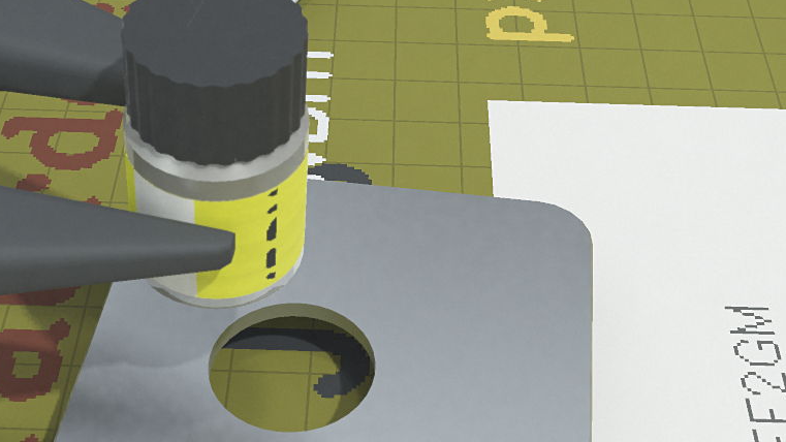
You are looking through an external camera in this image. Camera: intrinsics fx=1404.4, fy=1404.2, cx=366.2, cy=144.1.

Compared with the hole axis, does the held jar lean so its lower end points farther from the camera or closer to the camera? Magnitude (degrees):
farther, 2.1 deg

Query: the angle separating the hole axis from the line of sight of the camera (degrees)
40.3 deg

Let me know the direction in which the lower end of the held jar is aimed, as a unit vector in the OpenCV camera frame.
[-0.06, 0.73, 0.68]

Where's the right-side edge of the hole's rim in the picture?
[374, 359]

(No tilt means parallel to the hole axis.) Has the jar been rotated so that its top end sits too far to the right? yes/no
yes

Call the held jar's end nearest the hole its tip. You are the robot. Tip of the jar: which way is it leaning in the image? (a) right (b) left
b

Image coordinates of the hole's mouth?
[291, 364]

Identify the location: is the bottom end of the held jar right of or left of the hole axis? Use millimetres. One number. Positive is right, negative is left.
-9.5

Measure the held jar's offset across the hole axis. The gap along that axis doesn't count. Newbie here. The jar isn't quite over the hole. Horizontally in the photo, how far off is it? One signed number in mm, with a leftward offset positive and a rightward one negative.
+9.5 mm

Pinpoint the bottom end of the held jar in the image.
[218, 254]

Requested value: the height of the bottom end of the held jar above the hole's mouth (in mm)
25.1 mm

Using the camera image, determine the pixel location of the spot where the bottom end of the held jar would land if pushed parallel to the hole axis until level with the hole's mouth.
[227, 374]

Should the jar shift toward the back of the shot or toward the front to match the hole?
Toward the back

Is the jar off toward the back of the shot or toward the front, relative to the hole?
Toward the front

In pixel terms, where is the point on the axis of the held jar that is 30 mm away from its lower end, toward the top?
[216, 84]

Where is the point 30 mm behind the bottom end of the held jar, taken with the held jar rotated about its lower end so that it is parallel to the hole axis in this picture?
[206, 79]

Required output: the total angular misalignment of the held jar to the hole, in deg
3.1 deg
